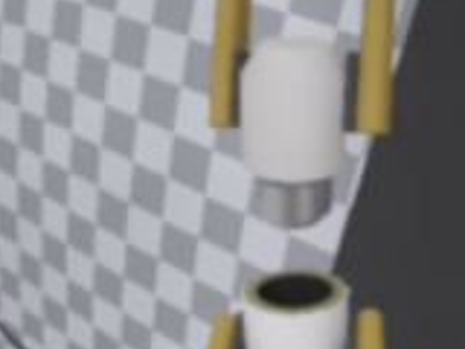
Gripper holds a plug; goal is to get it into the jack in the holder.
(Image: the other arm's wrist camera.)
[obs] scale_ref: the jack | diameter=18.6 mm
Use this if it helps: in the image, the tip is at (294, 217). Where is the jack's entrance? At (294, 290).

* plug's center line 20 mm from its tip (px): (293, 136)
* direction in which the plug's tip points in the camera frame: [-0.05, 0.88, 0.47]
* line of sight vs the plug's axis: 64°
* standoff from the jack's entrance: 14.4 mm
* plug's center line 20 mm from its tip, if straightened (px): (293, 134)
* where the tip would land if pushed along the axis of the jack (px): (295, 272)

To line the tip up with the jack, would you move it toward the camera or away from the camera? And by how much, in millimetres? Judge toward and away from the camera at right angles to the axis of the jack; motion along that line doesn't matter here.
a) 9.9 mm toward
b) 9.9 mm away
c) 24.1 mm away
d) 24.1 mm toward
a

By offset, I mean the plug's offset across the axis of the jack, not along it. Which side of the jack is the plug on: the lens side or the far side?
the far side

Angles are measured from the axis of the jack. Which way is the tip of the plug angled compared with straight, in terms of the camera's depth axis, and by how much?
Away from the camera, 5°

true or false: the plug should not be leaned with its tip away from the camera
true
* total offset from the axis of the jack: 9.9 mm
